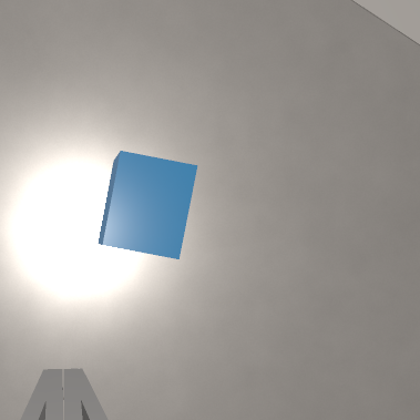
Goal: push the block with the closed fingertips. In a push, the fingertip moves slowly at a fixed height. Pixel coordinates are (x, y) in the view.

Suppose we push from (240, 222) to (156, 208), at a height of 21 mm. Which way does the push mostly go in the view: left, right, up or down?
left

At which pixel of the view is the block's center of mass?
(144, 207)

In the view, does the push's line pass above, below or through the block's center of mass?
Through it

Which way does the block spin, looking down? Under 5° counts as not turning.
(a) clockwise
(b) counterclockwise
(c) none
c
